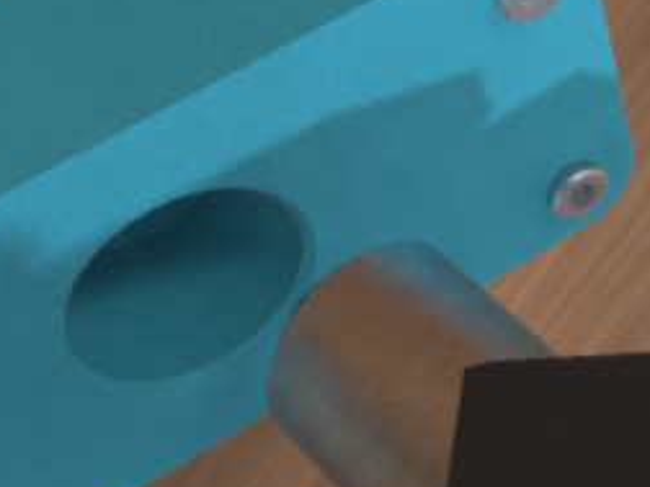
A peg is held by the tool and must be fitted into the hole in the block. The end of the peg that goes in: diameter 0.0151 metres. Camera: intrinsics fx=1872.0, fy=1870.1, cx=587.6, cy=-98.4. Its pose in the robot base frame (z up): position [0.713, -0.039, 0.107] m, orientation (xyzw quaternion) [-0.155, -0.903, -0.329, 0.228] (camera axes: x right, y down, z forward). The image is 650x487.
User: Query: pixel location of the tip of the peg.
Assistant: [350, 328]
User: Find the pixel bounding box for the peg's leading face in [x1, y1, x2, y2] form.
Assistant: [273, 250, 422, 405]
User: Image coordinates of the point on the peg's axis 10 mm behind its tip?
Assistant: [443, 417]
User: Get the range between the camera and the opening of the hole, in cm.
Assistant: 13.4 cm
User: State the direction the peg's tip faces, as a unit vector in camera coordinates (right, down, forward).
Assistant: [-0.66, -0.42, 0.63]
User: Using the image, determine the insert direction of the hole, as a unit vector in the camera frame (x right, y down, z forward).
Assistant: [-0.51, -0.52, 0.68]
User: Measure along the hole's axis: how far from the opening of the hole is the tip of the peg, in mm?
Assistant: 11 mm
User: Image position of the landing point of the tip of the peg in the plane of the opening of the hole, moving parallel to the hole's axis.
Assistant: [284, 223]
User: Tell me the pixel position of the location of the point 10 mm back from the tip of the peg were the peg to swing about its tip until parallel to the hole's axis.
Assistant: [419, 437]
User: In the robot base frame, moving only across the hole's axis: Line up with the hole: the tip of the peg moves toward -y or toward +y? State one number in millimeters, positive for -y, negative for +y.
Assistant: -2
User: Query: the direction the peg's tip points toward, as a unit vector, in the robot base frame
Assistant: [0.19, 0.02, -0.98]
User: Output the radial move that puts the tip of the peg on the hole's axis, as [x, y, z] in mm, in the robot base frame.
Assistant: [7.7, 1.8, 0.0]
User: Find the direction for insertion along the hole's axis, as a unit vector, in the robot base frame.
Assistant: [0.00, 0.00, -1.00]
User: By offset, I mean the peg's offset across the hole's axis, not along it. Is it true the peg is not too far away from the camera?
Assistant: Yes
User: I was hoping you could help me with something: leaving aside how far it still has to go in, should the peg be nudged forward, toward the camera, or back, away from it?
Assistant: back
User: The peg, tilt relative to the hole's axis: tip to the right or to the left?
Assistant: Left
